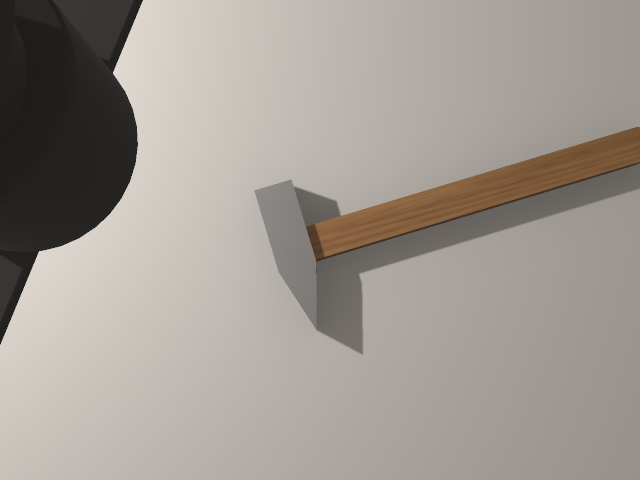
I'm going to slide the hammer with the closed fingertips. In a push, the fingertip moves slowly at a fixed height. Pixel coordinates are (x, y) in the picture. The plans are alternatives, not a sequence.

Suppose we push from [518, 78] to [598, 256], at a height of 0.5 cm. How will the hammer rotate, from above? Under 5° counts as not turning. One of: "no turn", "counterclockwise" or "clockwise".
clockwise

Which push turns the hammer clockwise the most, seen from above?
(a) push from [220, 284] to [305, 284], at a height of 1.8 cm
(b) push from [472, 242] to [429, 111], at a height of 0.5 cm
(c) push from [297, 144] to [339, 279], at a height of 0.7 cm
(c)

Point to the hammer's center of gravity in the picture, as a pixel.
[316, 237]

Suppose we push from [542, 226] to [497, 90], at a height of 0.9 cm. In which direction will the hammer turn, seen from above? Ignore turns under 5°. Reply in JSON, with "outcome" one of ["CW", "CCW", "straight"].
{"outcome": "CCW"}

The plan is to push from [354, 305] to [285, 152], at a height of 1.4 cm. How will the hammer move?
It slides, and turns counterclockwise by about 55° (seen from above).

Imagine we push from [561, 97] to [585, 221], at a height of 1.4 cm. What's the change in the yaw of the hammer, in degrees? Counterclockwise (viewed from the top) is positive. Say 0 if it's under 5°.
-17

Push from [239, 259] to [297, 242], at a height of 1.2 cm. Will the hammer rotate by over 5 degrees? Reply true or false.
false

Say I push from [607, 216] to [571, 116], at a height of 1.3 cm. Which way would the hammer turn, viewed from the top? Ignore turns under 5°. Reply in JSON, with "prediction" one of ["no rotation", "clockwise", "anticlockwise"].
{"prediction": "anticlockwise"}

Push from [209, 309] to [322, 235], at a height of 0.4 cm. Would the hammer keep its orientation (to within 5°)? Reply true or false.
true

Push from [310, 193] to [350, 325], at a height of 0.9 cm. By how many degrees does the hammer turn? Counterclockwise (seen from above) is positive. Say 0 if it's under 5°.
-41

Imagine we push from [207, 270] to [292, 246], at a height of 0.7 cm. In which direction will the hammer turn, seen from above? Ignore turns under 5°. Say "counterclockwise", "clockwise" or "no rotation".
no rotation

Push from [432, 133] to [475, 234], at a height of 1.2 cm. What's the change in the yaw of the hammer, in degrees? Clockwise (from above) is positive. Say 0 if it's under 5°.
20
